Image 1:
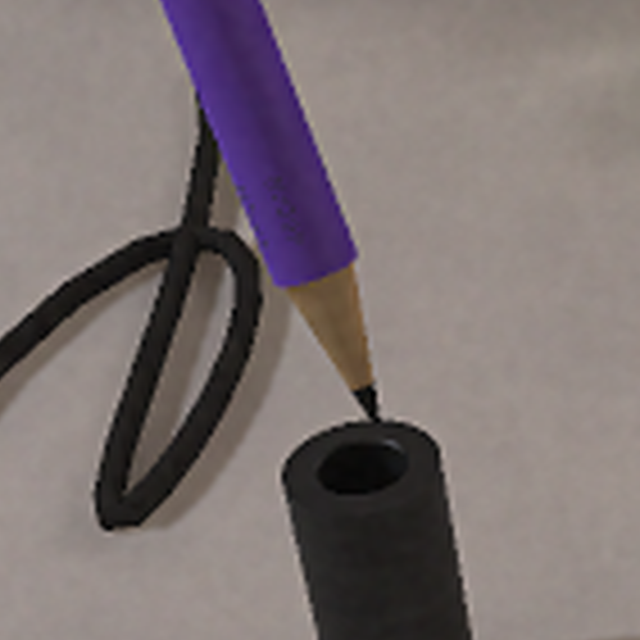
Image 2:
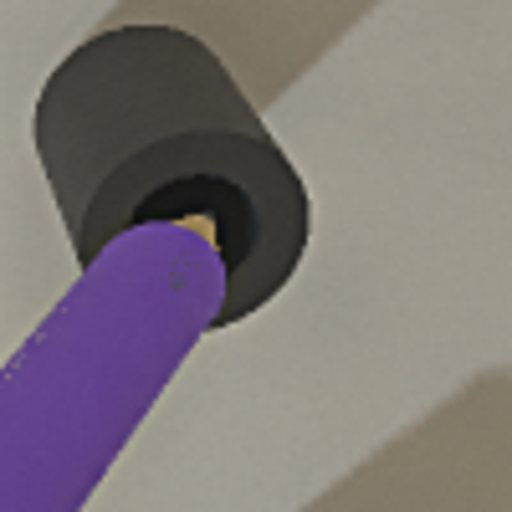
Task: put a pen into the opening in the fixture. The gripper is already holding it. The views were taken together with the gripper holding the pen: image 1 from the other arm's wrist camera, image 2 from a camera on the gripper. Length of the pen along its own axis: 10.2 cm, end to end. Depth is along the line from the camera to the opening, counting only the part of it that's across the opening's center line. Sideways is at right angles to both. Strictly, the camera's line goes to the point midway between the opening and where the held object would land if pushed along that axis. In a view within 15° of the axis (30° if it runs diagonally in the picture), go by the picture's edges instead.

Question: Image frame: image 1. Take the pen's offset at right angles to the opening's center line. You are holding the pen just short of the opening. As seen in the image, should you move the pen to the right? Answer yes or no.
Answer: No
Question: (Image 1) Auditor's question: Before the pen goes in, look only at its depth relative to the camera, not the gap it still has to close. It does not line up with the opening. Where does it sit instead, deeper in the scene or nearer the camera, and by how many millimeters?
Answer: Deeper in the scene, 1 mm
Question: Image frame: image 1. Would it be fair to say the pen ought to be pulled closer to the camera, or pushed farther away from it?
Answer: pulled
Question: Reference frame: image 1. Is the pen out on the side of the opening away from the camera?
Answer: Yes
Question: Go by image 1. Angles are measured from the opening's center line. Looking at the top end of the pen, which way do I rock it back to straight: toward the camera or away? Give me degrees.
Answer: Toward the camera, 17°
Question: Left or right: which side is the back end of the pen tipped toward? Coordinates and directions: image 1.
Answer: Left
